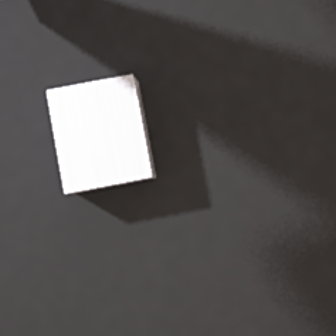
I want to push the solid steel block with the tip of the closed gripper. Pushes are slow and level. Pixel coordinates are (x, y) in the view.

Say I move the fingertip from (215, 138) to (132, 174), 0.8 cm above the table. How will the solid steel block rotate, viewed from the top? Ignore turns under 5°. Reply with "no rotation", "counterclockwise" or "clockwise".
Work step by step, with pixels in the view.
In the view, it goes mostly left.
The center of mass is at (103, 135).
The push's line passes below the center of mass.
Pushing left, below the center of mass, turns it clockwise.
Answer: clockwise
